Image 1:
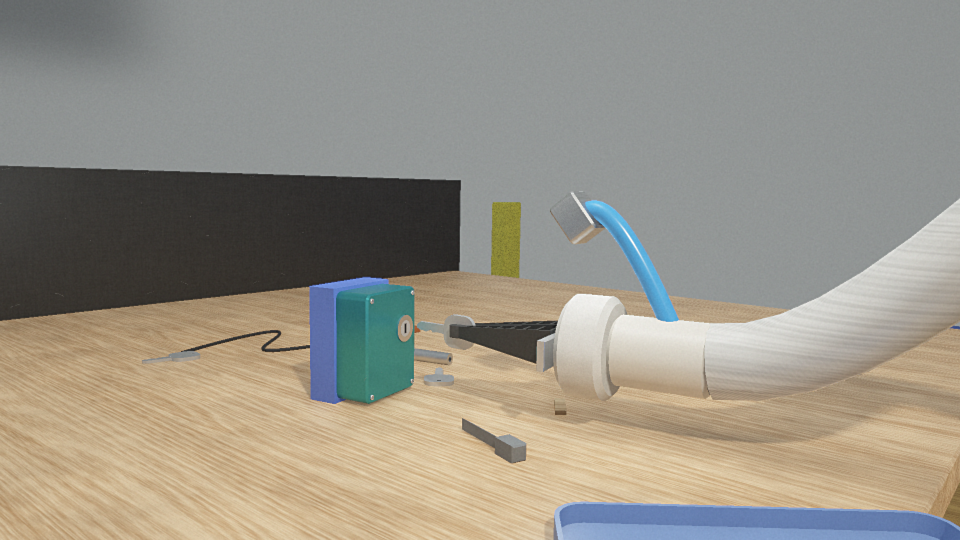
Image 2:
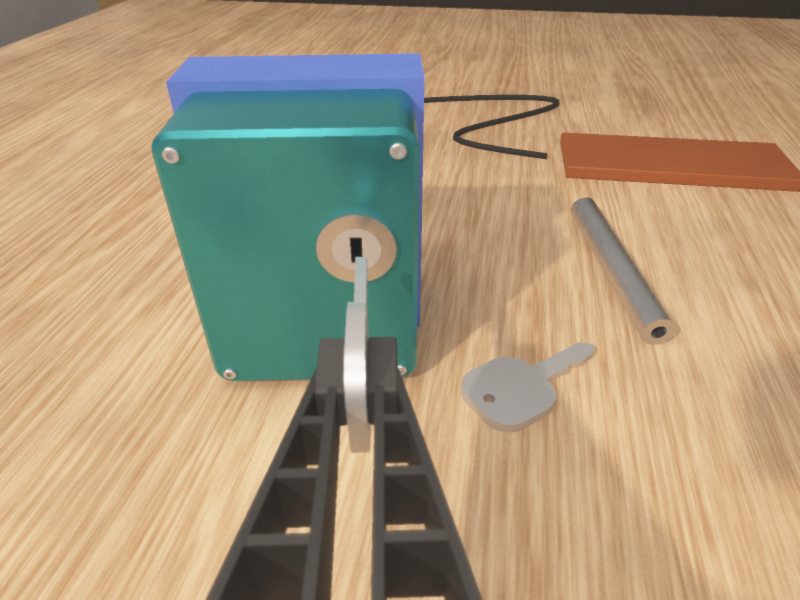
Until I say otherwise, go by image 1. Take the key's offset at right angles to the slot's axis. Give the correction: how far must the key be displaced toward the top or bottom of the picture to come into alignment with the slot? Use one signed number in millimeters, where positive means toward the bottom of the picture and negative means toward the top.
+4 mm
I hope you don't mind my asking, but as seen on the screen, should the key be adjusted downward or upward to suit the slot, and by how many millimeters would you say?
Downward, 4 mm
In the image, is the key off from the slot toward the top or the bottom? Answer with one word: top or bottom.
top
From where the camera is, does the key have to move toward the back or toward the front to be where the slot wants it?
front
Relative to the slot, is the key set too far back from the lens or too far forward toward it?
Too far back from the lens, 1 mm.
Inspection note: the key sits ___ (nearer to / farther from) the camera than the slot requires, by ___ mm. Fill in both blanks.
Farther from, 1 mm
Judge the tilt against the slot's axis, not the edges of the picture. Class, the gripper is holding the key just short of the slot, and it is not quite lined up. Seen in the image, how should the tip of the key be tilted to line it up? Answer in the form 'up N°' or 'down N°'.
down 1.8°
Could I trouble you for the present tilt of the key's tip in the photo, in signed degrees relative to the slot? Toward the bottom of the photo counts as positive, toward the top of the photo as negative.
-1.8°
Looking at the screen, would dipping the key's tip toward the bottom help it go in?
Yes
